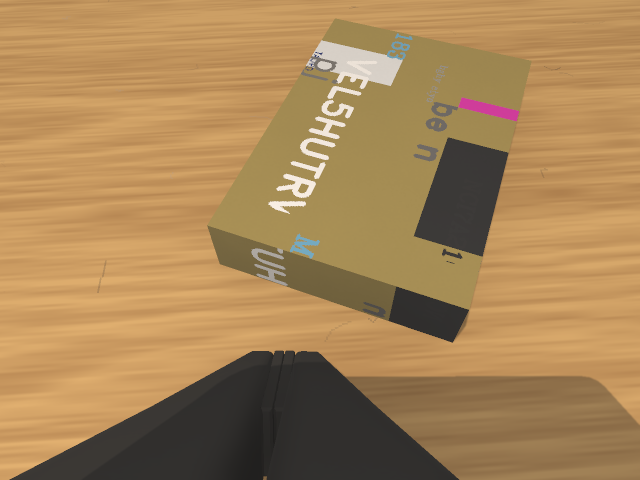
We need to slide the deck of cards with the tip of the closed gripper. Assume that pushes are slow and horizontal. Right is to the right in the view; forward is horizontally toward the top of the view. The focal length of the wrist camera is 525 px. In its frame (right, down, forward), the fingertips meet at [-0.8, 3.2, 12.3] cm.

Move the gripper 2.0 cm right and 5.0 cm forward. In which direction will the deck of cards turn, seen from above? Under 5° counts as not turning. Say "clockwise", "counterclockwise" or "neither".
neither
